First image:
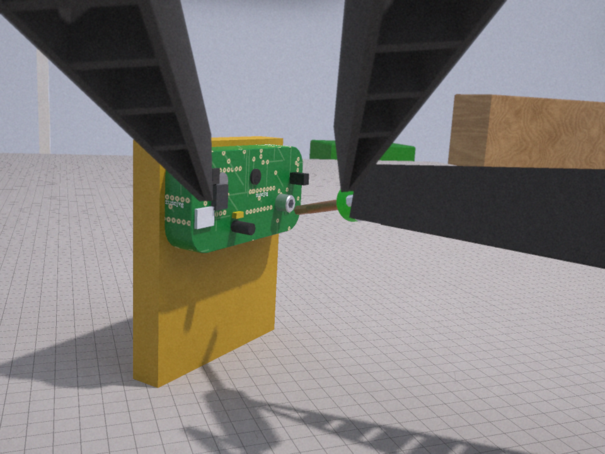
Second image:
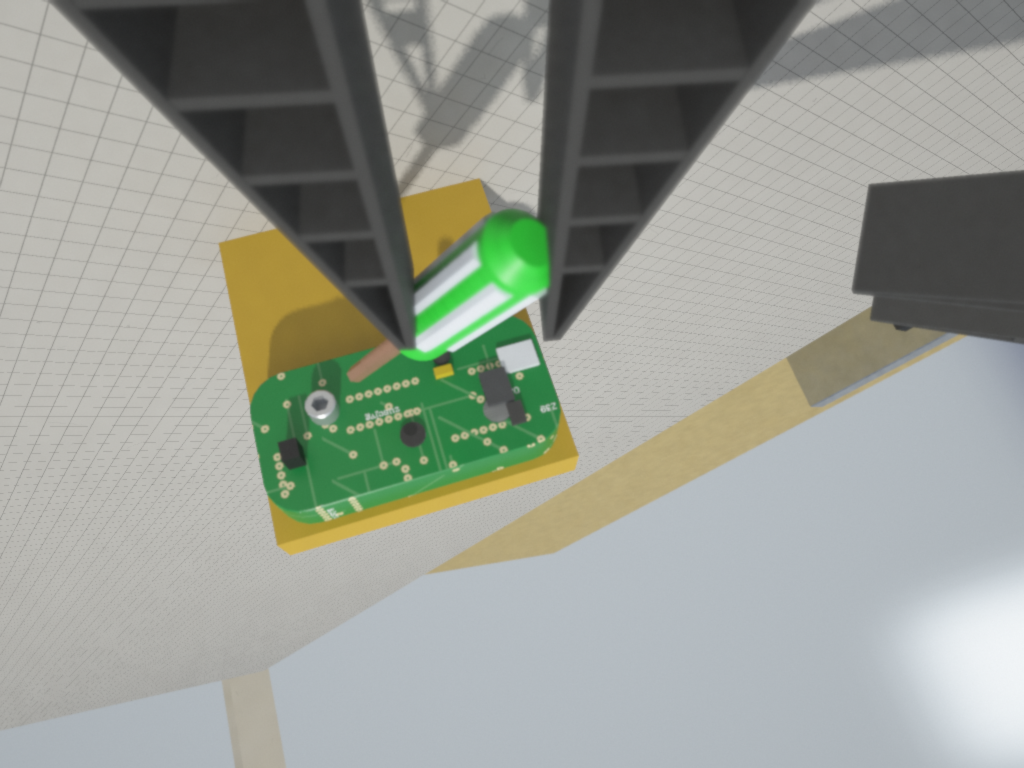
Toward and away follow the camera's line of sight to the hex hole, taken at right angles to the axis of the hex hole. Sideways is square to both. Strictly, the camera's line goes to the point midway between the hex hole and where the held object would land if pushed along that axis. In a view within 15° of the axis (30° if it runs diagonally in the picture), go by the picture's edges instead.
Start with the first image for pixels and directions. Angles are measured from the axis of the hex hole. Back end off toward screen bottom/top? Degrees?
Toward screen top, 9°

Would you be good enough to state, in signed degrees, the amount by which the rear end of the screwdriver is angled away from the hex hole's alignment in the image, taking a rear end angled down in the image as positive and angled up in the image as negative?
-9°

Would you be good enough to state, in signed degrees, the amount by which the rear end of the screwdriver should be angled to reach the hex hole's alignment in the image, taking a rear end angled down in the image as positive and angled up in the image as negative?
+9°

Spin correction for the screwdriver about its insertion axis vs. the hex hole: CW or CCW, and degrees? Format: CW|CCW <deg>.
CCW 13

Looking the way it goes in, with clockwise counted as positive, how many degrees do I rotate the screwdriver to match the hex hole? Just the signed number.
-13

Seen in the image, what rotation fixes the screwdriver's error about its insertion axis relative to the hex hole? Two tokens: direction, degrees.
anticlockwise 13

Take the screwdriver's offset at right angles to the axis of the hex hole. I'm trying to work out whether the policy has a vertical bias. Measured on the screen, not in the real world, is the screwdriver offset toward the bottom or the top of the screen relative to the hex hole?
Bottom

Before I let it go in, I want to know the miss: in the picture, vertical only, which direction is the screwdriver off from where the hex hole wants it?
Down

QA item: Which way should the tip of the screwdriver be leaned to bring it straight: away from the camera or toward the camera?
The tip should be leaned 29° toward the camera.

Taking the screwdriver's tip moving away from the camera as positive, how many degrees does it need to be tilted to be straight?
-29°

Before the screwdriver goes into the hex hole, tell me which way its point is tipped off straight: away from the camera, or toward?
Away

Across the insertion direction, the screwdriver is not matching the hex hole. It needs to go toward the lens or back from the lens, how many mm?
Back from the lens, 10.5 mm.
